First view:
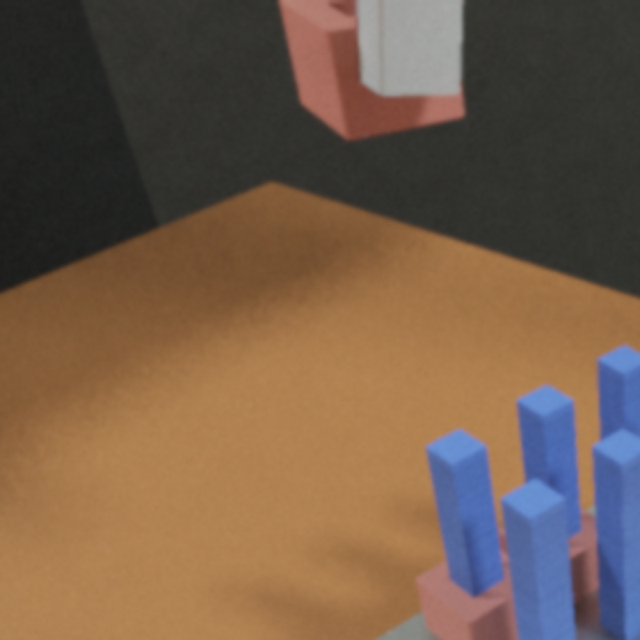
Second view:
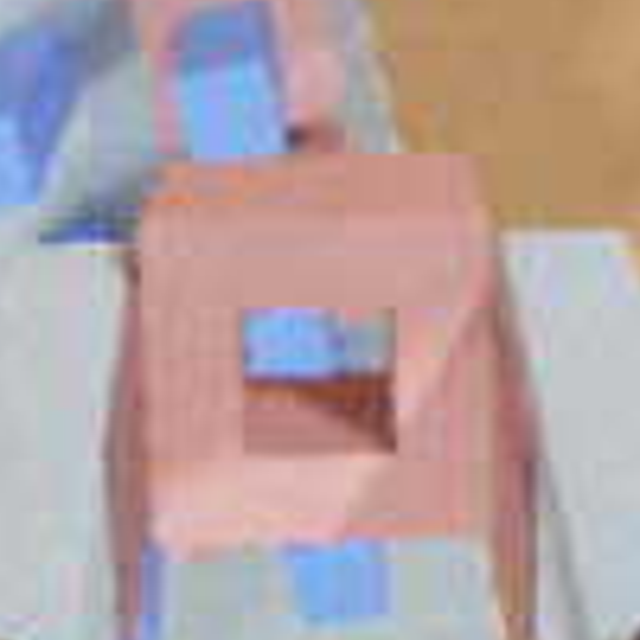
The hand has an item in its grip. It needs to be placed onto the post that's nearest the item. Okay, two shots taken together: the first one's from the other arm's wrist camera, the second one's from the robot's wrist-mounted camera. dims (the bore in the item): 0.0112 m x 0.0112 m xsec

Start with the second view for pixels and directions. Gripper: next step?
Twist the item 11 degrees anticlockwise, as seen from its back end. Move the item 9 mm to the left and 1 mm toward the bottom of the picture. Then guide it straight on.
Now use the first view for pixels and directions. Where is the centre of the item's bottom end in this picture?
(382, 110)
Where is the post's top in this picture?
(456, 446)
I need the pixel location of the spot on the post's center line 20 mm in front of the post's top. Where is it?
(445, 377)
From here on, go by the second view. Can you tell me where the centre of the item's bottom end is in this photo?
(316, 306)
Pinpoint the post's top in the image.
(228, 116)
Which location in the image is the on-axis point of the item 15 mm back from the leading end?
(318, 366)
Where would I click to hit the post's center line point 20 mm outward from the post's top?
(224, 155)
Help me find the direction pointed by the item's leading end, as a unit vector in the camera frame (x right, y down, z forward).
[-0.07, -0.16, 0.98]
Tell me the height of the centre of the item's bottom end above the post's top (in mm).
78 mm
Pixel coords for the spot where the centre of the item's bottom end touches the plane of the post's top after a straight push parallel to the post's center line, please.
(304, 107)
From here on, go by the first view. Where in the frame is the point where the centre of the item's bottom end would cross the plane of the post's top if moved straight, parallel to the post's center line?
(437, 430)
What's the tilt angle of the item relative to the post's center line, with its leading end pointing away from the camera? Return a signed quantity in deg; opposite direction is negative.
0
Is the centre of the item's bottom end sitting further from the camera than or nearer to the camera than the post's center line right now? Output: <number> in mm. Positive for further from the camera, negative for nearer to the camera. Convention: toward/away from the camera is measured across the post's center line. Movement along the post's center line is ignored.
8
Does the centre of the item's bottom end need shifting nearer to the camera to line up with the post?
Yes
